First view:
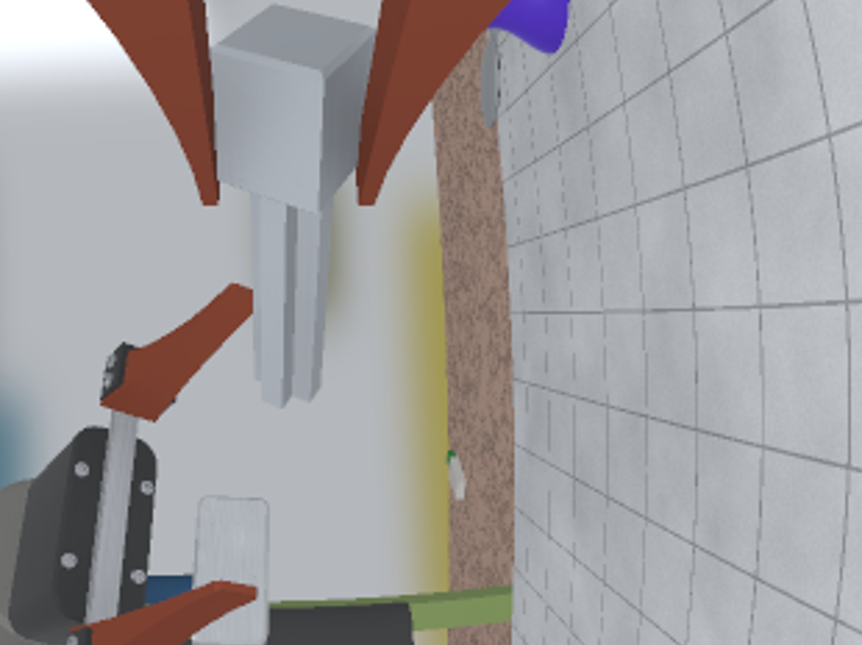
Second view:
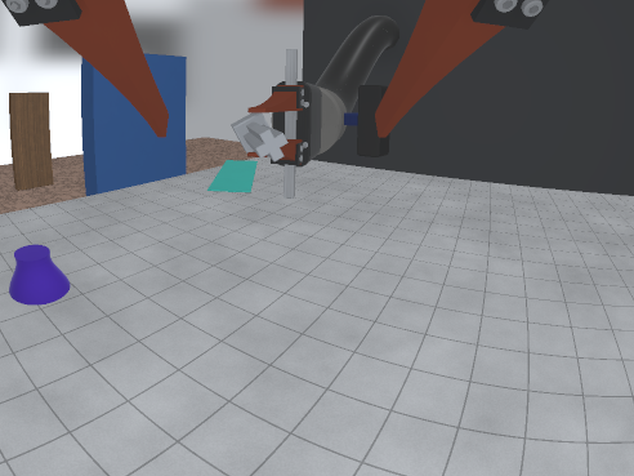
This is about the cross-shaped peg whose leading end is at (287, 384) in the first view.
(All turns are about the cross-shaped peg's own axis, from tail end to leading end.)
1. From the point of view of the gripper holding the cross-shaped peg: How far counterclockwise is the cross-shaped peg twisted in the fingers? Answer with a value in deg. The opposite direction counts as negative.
-29
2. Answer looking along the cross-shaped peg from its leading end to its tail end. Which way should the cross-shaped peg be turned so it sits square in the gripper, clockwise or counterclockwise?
clockwise
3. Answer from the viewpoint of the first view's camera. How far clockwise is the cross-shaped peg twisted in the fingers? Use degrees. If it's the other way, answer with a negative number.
29
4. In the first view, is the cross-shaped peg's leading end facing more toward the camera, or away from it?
away
